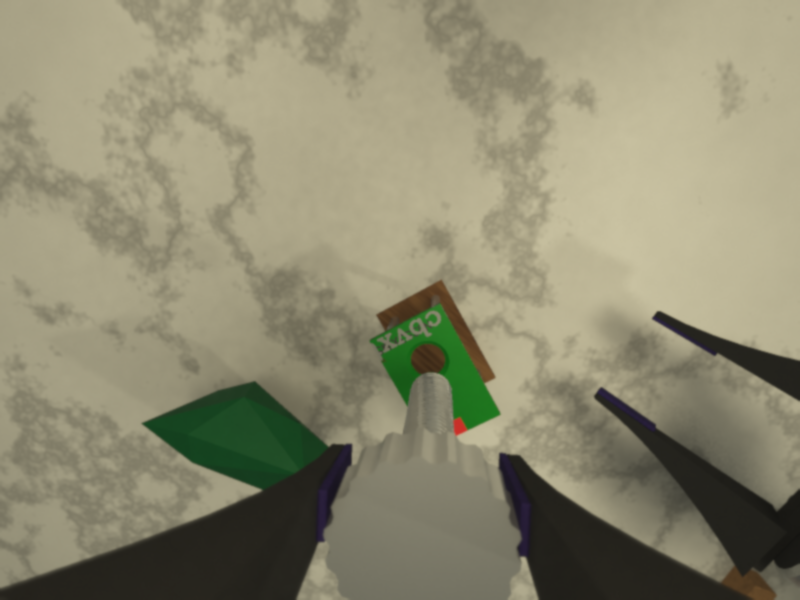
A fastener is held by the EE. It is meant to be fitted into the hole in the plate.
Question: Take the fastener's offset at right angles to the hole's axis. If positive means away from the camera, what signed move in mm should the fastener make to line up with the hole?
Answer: +1.1 mm

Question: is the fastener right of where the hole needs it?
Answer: yes

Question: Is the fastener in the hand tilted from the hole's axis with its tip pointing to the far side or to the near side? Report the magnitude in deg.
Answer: 2° to the far side

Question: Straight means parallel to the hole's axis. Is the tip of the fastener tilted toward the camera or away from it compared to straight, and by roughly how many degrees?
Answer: Away from the camera, 2°
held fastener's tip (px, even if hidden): (431, 391)
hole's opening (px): (427, 361)
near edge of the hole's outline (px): (428, 345)
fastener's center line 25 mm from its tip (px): (429, 417)
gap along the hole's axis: 39.5 mm
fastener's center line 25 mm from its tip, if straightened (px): (430, 419)
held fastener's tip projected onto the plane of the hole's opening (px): (432, 359)
